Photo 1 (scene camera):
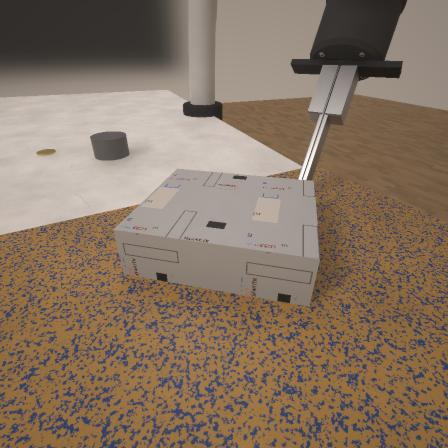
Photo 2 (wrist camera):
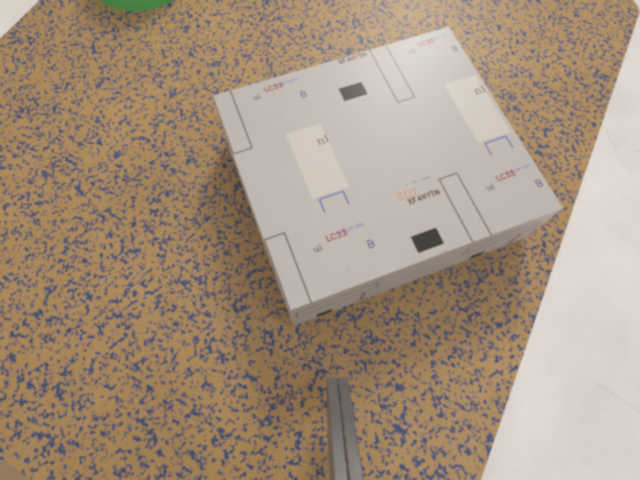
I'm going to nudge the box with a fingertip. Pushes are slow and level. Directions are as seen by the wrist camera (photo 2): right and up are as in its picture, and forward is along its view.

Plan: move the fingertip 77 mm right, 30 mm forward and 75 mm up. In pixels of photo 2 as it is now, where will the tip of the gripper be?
(502, 209)

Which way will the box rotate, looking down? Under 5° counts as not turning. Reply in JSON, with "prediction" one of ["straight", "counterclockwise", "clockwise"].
{"prediction": "counterclockwise"}

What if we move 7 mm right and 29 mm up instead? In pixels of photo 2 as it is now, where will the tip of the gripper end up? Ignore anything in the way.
(353, 324)

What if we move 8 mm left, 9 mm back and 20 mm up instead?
(316, 352)

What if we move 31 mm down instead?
(336, 478)
